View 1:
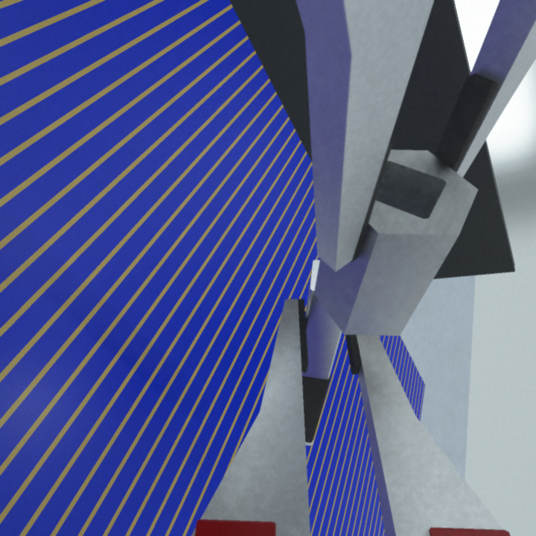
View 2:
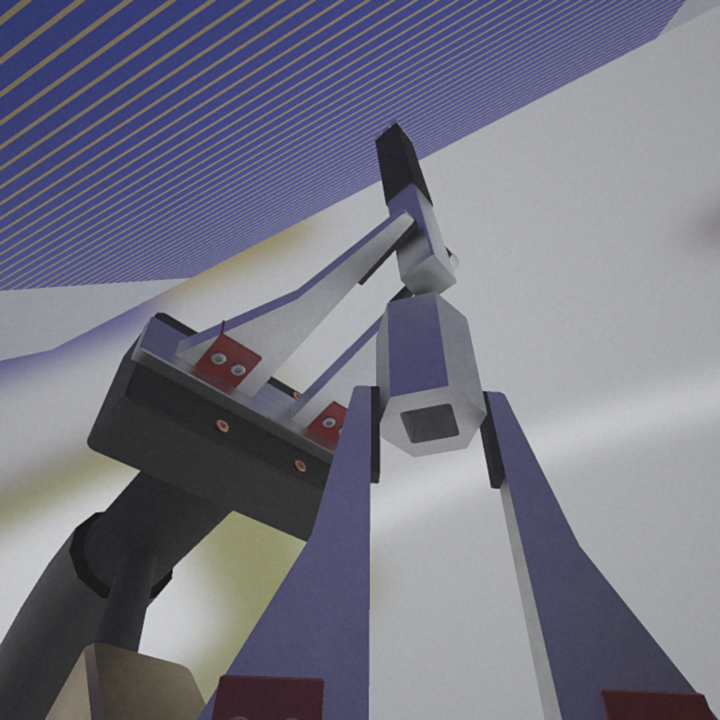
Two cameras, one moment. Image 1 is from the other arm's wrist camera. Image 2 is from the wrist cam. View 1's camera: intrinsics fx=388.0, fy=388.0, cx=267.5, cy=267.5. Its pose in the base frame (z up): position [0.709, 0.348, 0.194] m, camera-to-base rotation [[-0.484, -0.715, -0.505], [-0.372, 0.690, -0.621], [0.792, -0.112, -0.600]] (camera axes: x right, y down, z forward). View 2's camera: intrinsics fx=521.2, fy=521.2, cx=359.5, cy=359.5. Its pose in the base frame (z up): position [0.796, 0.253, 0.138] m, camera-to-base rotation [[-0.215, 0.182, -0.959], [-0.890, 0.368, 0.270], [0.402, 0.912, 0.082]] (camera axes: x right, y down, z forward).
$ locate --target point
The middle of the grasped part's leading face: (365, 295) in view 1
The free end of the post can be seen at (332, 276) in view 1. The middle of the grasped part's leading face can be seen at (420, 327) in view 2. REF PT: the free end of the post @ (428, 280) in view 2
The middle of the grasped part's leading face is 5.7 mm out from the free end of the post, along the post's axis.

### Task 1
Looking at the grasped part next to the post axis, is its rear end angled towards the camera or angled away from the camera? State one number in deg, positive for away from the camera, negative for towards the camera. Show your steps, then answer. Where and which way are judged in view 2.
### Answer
Leading end at (420, 327)
30 mm back along its center line: (427, 399)
If it were straight, that would be at (434, 394)
The difference has a component of 3.2 px away from the camera
At about 2.69 px/mm, that's 3.2 / 2.69 = 1.2 mm
Its rear end leans asin(1.2 / 30) = 2° that way, so its leading end points towards the camera
Final answer: +2
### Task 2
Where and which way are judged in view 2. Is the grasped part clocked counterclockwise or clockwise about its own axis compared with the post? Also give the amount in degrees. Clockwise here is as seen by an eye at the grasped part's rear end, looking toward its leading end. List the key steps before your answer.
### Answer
Across its leading end, its midline runs from (378, 337) to (464, 318)
Matched to the post, that would run from (386, 348) to (457, 305)
So it's rolled about 23° clockwise
Final answer: 23° clockwise
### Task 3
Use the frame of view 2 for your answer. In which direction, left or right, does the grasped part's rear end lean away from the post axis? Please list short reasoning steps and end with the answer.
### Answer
Leading end at (420, 327)
30 mm back along its center line: (427, 399)
If it were straight, that would be at (434, 394)
The difference has a component of 7.3 px left
At about 3.78 px/mm, that's 7.3 / 3.78 = 1.9 mm
Its rear end leans asin(1.9 / 30) = 4° that way, so its leading end points right
Final answer: Left
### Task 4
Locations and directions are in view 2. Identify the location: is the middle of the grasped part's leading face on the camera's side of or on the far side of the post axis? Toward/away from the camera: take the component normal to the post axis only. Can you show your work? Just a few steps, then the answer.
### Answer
View 2: leading end at (420, 327), post at (428, 280)
View 1: leading end at (365, 295), post at (332, 276)
Let g be the gap along the axis, d the offset away from view 2's camera, and s the offset to the right in view 2
s ≈ -5.6 mm
In view 2 it looks 13.4 mm out along the axis: 0.53 g + 0.85 d + 0.03 s = 13.4
In view 1 it looks -3.3 mm out along the axis: 0.66 g - 0.24 d + 0.71 s = -3.3
Solving: g = 5.6 mm, d = 12.5 mm
Final answer: Far side
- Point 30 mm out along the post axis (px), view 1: (348, 199)
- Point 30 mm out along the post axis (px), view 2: (444, 341)
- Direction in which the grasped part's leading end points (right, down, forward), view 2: [0.02, -0.68, 0.73]
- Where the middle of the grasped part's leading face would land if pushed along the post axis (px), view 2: (418, 317)
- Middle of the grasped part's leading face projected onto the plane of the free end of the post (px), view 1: (361, 307)
